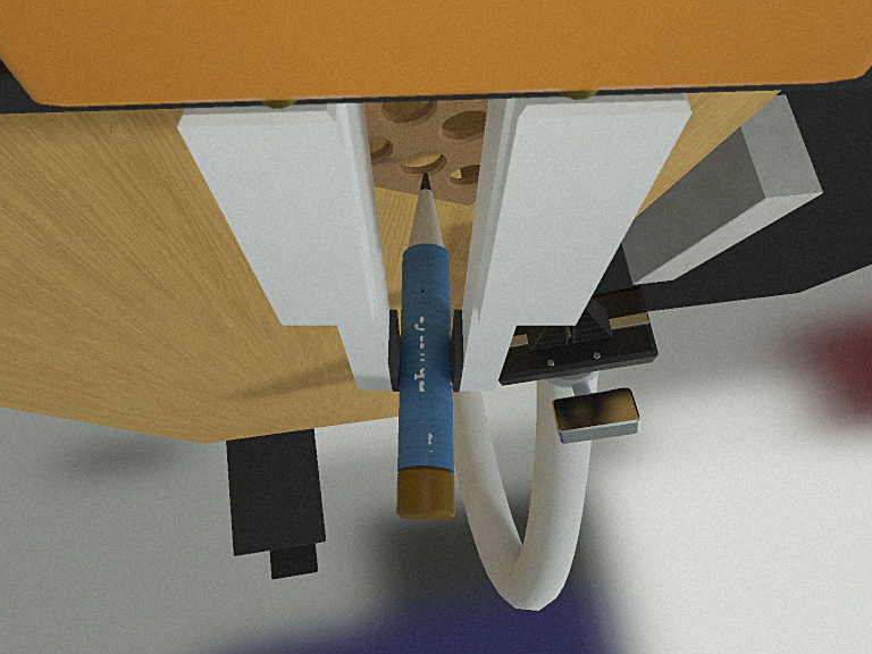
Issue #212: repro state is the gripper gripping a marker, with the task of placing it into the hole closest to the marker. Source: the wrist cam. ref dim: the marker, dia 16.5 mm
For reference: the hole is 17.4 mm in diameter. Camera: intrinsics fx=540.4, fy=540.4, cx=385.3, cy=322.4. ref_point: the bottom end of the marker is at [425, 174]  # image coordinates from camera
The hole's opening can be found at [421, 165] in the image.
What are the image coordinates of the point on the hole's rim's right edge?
[443, 160]

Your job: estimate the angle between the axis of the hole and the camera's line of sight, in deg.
60°

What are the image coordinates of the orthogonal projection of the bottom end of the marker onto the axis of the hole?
[424, 181]

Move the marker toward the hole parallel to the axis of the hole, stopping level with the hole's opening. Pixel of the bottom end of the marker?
[422, 157]

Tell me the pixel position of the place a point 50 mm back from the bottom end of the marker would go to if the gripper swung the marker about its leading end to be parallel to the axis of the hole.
[447, 297]

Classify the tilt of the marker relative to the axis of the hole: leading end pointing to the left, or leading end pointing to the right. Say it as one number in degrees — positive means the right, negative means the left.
8

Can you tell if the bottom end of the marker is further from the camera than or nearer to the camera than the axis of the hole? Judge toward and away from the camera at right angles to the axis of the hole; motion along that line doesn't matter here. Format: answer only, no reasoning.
nearer

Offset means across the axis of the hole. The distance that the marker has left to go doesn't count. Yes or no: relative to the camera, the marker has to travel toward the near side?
No

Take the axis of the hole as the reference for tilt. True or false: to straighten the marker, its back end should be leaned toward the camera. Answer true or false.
false
